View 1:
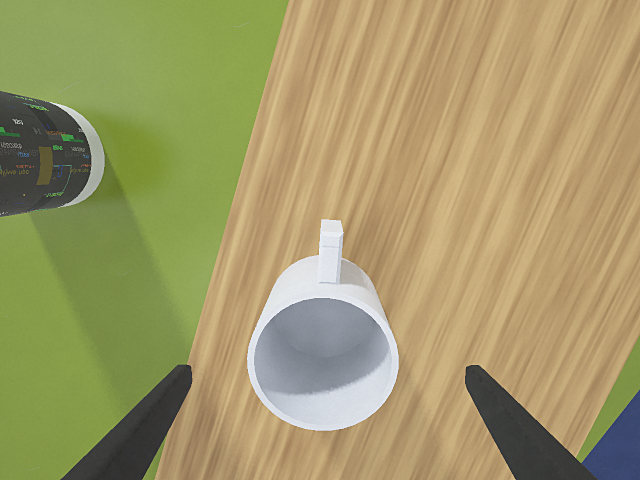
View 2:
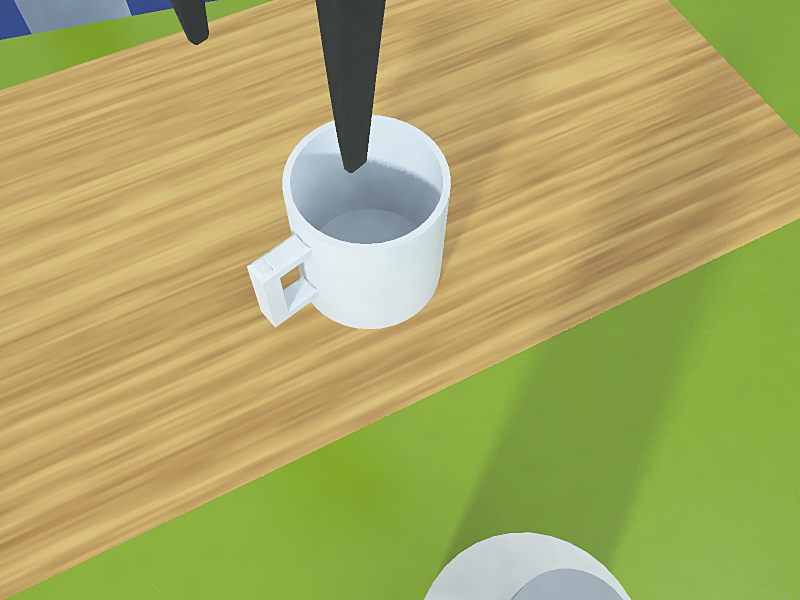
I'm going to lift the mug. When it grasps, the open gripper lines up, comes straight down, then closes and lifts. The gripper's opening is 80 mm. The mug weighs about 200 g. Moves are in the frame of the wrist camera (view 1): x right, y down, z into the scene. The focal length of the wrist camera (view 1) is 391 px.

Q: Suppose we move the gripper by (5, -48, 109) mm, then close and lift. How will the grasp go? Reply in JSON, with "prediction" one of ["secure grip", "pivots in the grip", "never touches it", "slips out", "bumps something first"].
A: {"prediction": "secure grip"}

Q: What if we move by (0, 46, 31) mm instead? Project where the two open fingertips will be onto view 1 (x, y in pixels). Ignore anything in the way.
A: (218, 469) and (434, 470)

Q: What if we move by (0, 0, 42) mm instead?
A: (226, 338) and (426, 338)

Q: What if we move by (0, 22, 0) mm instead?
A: (191, 448) and (465, 450)

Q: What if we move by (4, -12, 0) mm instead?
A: (206, 333) and (479, 333)

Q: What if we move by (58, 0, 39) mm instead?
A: (371, 340) and (576, 340)

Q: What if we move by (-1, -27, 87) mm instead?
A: (245, 263) and (400, 263)

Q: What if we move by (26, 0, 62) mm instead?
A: (295, 327) and (472, 327)
